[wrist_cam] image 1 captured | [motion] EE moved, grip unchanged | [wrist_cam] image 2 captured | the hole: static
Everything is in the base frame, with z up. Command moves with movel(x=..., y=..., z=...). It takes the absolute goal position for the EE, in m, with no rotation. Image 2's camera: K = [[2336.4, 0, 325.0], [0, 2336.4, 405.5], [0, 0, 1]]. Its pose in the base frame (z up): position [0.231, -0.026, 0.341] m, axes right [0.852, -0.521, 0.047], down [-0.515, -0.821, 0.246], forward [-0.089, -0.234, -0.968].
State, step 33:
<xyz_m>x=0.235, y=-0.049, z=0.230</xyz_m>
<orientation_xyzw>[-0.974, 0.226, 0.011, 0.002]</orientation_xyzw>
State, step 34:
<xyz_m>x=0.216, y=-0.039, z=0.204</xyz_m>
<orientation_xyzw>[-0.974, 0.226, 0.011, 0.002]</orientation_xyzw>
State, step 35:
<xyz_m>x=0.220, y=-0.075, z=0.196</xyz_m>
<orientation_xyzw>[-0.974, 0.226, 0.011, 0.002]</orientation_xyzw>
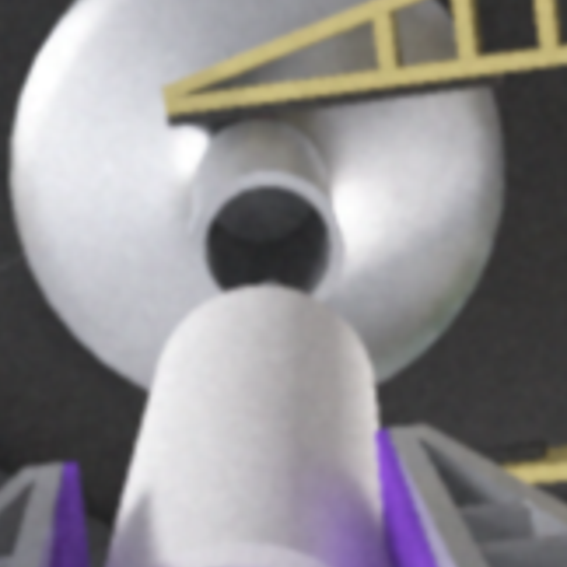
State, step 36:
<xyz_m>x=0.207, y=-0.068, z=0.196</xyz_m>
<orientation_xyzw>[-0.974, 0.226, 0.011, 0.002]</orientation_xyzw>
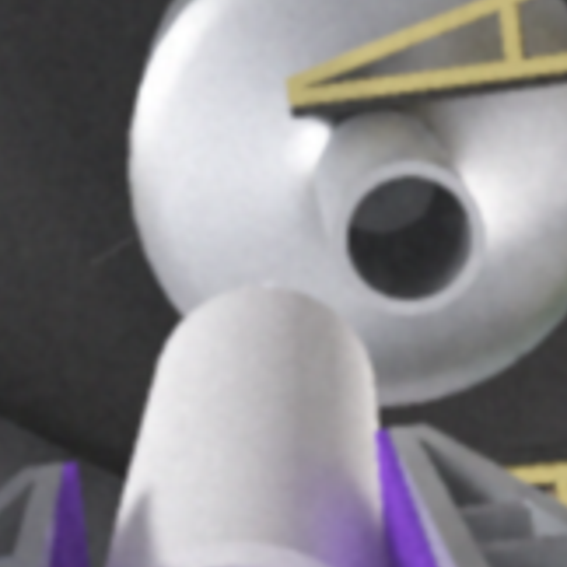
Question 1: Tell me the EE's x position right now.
0.207 m
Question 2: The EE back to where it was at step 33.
movel(x=0.235, y=-0.049, z=0.230)
